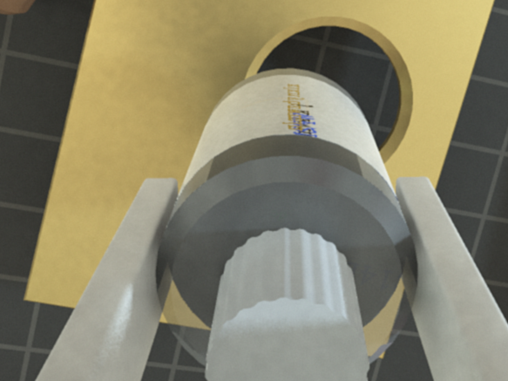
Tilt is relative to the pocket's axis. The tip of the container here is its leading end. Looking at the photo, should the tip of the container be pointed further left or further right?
It should be pointed further left.
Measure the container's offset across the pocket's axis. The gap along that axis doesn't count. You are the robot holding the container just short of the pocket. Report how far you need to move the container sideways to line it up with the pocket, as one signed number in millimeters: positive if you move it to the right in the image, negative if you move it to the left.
+10.6 mm
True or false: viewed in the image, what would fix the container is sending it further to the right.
True
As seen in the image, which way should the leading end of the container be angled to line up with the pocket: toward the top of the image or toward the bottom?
bottom
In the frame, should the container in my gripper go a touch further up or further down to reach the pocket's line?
up
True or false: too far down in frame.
True
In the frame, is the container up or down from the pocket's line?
It's down from the line in the frame.
